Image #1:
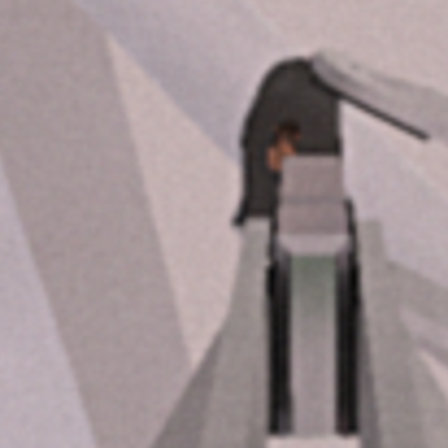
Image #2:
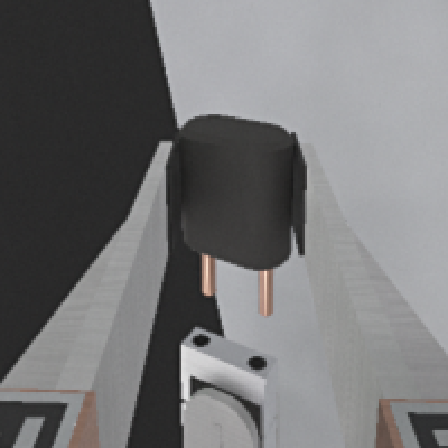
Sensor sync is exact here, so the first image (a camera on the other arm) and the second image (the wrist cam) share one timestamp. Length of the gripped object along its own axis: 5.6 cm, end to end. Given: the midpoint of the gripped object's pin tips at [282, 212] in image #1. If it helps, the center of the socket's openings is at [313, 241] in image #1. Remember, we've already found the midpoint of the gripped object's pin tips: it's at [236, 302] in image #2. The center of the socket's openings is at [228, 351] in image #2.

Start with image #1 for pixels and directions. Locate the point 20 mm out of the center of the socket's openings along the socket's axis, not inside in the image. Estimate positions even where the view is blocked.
[313, 199]
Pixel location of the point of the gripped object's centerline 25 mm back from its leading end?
[291, 169]
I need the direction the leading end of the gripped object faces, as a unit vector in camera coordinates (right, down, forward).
[-0.07, 0.22, -0.97]
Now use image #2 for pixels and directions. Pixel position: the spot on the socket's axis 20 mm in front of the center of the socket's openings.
[228, 292]
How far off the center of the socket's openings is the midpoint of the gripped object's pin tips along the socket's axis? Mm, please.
14 mm
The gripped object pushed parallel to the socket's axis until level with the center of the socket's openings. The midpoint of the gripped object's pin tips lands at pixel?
[236, 341]
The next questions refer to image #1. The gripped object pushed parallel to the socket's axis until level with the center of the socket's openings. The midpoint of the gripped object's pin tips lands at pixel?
[280, 242]
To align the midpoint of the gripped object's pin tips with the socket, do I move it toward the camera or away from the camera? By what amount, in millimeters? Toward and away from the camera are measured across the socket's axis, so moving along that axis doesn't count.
0 mm
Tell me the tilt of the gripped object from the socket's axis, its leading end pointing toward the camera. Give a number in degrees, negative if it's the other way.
0
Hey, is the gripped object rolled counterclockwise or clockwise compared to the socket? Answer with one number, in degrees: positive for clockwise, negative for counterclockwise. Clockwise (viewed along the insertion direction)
1
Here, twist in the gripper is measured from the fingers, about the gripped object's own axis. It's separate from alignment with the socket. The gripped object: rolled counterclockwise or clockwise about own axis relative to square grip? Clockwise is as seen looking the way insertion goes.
clockwise
